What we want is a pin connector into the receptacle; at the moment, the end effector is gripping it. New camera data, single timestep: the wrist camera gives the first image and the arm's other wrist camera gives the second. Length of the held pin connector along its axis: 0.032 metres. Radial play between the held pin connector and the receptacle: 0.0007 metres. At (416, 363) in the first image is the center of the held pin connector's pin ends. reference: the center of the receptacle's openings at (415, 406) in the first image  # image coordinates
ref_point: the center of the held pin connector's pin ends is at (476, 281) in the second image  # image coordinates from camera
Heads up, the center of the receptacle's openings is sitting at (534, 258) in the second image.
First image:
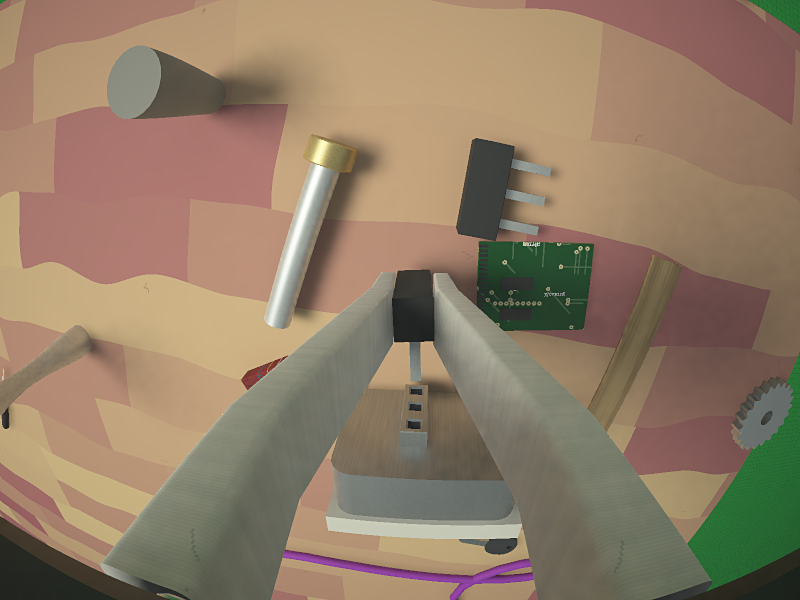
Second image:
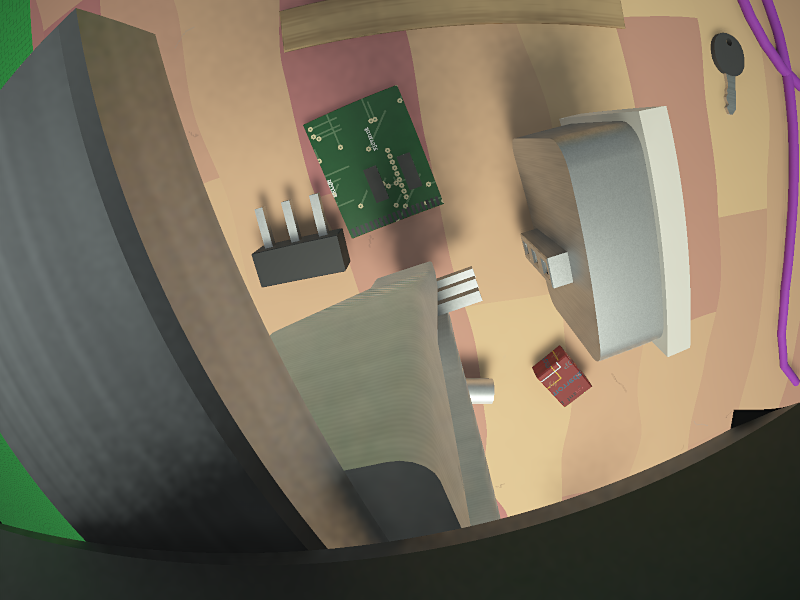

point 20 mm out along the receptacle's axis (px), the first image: (416, 365)
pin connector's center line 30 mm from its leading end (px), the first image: (413, 287)
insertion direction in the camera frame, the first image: [-0.01, 0.94, 0.34]
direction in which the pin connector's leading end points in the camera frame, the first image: [0.04, 0.95, 0.30]
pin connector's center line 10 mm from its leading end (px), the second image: (450, 291)
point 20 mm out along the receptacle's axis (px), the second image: (483, 274)
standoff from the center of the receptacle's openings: 23.2 mm
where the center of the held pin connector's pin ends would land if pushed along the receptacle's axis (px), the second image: (538, 262)
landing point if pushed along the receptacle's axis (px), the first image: (414, 412)

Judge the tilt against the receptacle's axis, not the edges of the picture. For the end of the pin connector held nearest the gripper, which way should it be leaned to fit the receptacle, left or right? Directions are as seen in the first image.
right

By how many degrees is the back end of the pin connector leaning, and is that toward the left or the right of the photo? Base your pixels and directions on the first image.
3°, toward the left.

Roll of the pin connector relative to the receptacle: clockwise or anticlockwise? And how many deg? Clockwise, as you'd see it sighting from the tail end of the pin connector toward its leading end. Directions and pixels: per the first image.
anticlockwise, 2°

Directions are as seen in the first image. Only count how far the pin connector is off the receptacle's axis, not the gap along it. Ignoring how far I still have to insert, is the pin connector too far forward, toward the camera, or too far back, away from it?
It's too far forward.

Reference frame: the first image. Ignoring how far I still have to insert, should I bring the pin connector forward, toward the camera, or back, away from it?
I should bring it back.

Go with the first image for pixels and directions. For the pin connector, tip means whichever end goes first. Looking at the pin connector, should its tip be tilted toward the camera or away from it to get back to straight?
away

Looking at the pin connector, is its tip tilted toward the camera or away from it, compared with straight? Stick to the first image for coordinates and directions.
toward

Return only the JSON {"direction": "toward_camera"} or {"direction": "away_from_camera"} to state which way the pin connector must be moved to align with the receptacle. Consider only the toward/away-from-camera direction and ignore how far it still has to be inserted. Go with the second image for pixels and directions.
{"direction": "away_from_camera"}

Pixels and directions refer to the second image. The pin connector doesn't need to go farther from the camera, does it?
Yes, it does.
